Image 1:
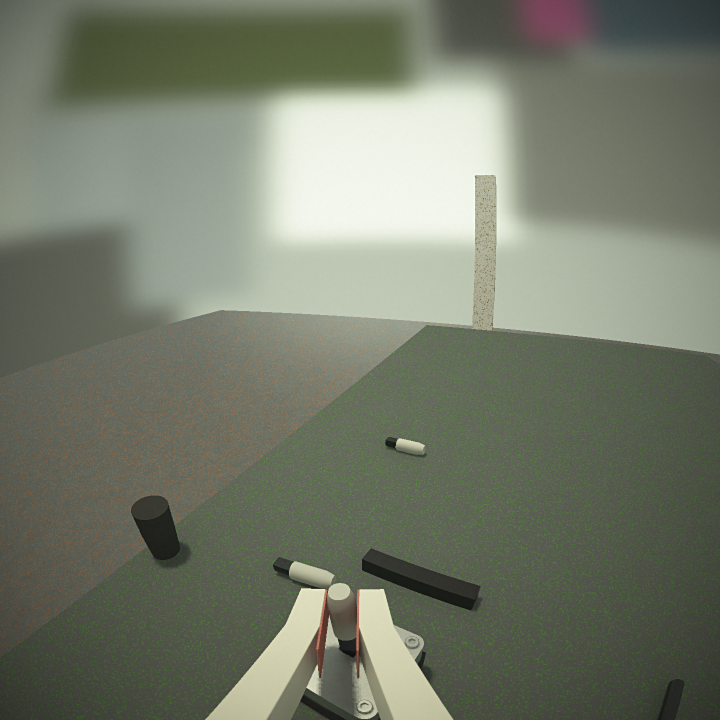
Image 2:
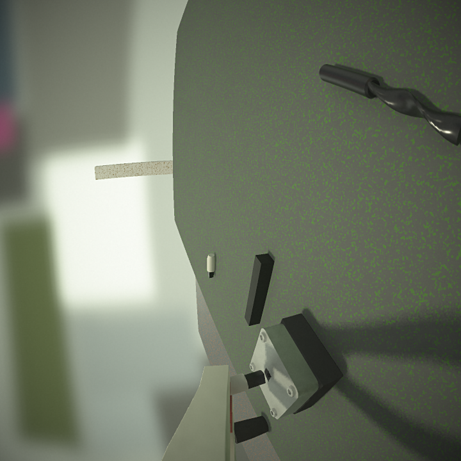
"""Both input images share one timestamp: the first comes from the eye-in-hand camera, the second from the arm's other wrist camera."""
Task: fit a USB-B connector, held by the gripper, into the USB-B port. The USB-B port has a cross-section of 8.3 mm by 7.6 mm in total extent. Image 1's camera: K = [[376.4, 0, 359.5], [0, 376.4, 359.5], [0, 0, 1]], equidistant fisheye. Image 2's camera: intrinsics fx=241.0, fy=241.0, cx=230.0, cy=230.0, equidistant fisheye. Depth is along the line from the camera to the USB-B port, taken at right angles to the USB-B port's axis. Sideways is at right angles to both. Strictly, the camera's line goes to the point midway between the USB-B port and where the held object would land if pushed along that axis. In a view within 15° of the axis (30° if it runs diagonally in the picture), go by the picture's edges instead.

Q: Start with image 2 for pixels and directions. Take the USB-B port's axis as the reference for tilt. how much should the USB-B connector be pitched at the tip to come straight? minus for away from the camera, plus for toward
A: -5°

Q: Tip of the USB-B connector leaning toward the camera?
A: Yes

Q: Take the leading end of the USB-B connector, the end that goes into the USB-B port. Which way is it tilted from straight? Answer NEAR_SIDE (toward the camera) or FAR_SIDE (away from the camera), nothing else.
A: NEAR_SIDE
